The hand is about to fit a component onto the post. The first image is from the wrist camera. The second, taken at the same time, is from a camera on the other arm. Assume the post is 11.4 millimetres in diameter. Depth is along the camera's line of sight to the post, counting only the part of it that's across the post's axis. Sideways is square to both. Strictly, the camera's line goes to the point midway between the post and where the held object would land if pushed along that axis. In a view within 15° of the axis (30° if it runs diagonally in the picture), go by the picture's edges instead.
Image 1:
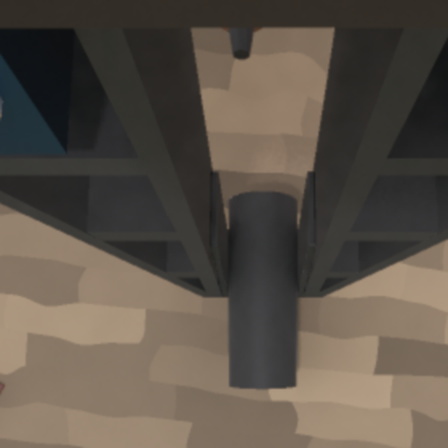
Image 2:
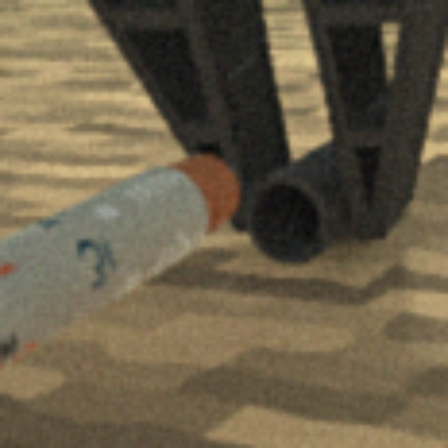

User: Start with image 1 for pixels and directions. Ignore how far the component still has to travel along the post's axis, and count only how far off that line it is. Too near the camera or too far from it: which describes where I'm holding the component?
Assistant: Too far from it.
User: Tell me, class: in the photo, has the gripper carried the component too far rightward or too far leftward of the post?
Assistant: It has carried it too far rightward.
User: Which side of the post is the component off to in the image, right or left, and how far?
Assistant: Right, 4 mm
